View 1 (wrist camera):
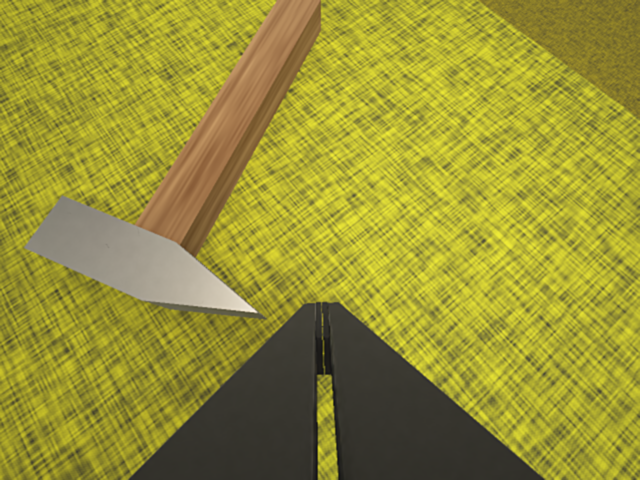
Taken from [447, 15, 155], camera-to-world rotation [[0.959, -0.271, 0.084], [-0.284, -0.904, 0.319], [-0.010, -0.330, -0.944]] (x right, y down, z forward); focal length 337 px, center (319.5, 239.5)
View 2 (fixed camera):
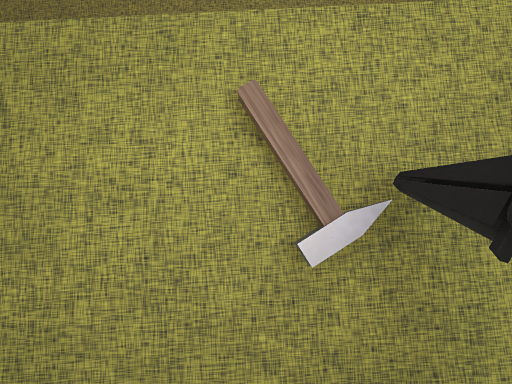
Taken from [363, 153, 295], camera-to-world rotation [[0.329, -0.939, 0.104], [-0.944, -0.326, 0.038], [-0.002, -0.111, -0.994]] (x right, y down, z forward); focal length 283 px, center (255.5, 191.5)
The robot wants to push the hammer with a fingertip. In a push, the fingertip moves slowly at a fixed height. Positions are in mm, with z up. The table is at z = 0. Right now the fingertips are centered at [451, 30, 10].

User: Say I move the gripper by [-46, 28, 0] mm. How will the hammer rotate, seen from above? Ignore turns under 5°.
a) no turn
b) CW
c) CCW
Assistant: b

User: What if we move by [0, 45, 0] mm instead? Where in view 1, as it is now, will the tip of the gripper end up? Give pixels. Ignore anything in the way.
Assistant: [294, 222]

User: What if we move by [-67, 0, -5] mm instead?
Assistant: [168, 365]
